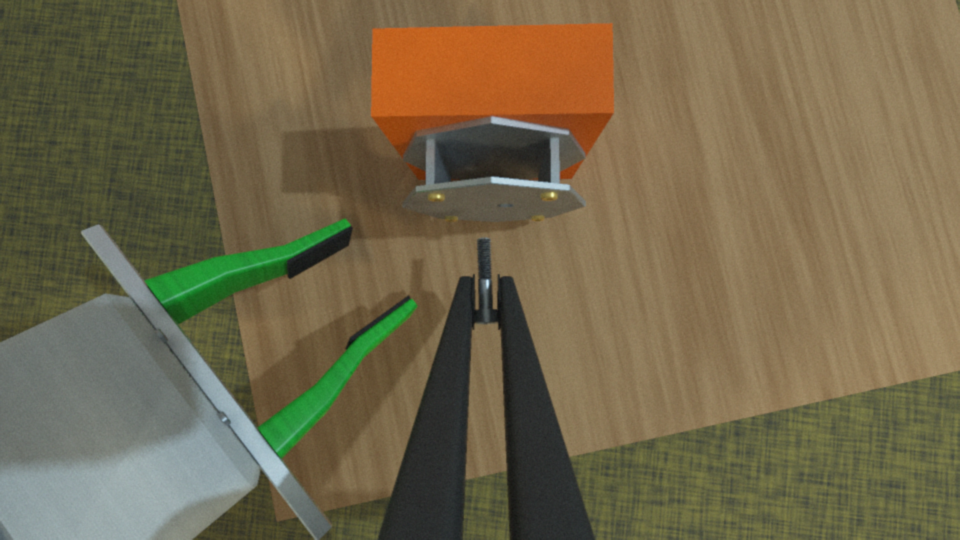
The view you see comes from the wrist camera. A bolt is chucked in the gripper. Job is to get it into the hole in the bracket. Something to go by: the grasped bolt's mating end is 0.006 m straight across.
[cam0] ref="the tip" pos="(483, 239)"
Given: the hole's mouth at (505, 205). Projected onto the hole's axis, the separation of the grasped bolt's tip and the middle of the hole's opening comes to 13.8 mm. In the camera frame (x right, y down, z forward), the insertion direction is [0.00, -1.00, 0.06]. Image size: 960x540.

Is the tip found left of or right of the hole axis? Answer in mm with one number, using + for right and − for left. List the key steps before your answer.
Tip at (483, 239), hole at (505, 205)
Gap along the axis ≈ 13.8 mm
Pushed straight in, it lands at (483, 205)
Its miss has a component of 21.9 px left
Scale that way ≈ 2.43 px/mm
Offset = 21.9 / 2.43 = 9.0 mm
So: -9.0

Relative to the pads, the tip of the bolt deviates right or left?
left

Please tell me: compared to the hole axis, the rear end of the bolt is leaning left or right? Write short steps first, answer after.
Tip at (483, 239)
30 mm back along its center line: (486, 312)
If it were straight, that would be at (483, 312)
The difference has a component of 2.5 px right
At about 2.48 px/mm, that's 2.5 / 2.48 = 1.0 mm
Its rear end leans asin(1.0 / 30) = 2° that way, so its tip points left
So: right

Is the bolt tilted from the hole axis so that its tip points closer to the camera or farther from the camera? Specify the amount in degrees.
farther, 7°

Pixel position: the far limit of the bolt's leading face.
(484, 240)

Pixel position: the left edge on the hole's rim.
(497, 205)

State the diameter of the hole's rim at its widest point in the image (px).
17 px

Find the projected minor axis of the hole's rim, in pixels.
3 px

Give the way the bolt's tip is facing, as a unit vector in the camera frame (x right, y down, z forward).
[-0.03, -0.99, 0.17]

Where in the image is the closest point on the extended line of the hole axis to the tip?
(505, 238)
